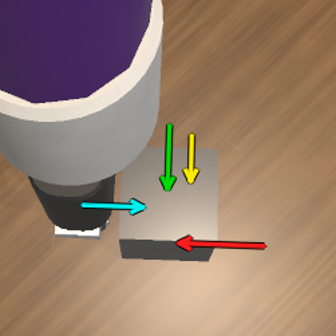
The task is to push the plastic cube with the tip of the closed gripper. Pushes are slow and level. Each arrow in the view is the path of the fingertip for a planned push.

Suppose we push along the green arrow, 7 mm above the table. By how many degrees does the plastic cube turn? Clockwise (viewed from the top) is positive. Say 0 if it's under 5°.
0
